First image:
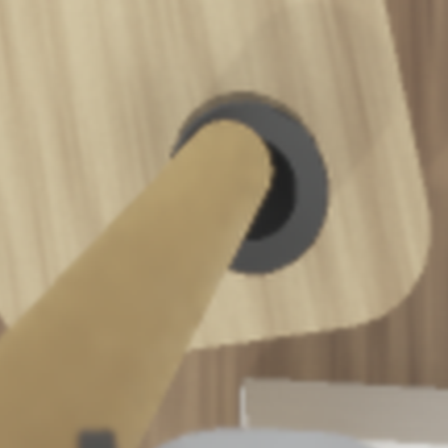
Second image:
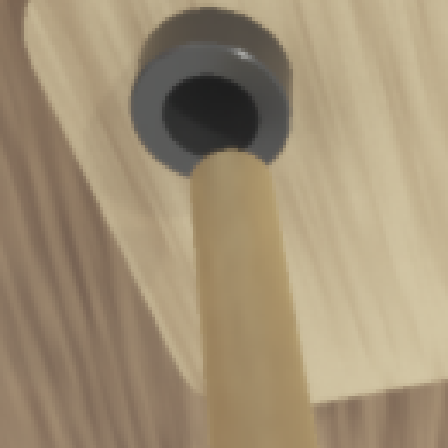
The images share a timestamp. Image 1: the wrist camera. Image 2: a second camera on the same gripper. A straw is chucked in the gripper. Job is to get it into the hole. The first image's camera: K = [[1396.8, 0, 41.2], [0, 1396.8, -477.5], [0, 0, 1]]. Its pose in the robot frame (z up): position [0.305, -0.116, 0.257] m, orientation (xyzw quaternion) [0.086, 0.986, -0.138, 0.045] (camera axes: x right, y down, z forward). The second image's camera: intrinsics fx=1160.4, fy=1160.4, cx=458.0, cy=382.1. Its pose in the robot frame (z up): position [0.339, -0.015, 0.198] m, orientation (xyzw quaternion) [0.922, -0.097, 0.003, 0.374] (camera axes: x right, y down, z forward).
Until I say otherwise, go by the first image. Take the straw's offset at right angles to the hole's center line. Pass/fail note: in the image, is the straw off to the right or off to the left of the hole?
Off to the left
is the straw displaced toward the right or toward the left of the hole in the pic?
toward the left
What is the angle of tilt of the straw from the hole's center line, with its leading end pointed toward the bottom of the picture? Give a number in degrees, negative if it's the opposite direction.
0.5
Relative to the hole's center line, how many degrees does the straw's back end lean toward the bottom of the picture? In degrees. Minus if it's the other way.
-0.5
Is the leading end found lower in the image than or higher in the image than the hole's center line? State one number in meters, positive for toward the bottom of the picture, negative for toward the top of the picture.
-0.0037
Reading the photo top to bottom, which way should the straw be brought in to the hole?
Toward the bottom
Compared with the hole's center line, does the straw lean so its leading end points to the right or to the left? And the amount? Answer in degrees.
Right, 7.4°
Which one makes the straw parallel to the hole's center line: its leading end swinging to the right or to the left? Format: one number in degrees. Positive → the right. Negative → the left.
-7.4
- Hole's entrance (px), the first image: (248, 187)
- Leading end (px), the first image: (228, 166)
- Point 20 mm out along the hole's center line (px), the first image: (254, 223)
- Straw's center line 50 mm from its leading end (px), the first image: (156, 268)
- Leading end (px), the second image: (231, 186)
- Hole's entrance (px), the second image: (211, 117)
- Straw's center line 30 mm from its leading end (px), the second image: (252, 357)
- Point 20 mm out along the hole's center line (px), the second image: (197, 215)
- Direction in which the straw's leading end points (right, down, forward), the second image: [-0.21, -0.68, 0.70]
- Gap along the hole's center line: 0.0092 m
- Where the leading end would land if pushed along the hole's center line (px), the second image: (236, 143)
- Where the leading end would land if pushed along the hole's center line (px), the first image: (226, 153)
